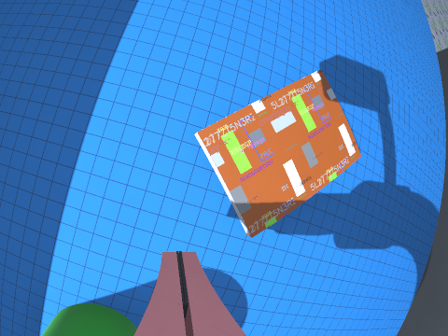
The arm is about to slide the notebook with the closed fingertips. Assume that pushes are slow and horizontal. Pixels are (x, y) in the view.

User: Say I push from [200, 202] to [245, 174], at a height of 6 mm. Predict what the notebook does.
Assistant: It slides along with almost no turn.
